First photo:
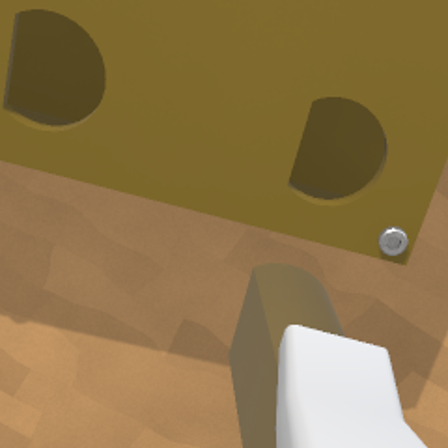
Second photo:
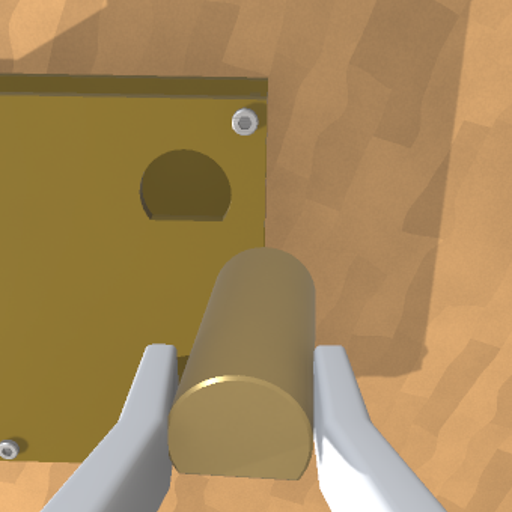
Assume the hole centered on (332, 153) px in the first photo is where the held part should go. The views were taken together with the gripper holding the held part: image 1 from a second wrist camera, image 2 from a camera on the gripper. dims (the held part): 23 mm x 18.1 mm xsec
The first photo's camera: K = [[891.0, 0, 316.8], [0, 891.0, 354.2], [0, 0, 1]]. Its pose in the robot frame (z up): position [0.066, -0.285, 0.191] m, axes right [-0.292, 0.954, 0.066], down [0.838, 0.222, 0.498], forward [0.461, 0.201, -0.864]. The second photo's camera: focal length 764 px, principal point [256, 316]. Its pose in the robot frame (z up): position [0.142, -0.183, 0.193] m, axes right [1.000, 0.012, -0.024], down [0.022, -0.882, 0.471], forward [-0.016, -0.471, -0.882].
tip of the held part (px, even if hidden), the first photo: [273, 317]
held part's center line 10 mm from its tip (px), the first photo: [279, 341]
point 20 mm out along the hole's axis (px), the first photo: [339, 182]
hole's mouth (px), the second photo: [185, 194]
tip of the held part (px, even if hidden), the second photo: [264, 294]
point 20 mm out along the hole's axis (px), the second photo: [177, 221]
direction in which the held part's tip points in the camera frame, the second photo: [0.08, -0.40, 0.91]
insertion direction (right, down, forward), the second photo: [0.02, -0.47, 0.88]
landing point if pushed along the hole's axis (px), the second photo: [267, 225]
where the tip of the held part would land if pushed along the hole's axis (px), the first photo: [269, 233]
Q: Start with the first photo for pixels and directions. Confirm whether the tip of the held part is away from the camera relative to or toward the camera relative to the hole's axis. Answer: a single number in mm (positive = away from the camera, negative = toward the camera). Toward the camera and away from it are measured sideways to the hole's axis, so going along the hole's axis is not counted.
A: +16.9
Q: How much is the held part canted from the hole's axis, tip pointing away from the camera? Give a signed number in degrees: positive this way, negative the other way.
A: +1
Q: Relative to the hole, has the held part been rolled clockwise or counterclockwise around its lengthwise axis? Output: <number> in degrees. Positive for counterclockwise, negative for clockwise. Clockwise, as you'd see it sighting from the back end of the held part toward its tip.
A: 0
